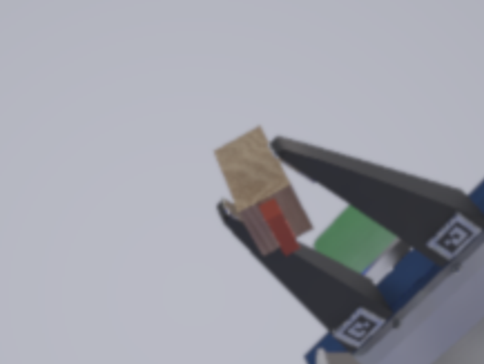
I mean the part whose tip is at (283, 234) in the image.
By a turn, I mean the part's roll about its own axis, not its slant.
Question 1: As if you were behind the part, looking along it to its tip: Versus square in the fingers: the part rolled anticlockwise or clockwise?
Anticlockwise
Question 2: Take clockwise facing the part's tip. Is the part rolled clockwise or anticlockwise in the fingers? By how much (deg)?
Clockwise, 24.2°
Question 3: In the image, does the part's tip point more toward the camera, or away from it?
Toward
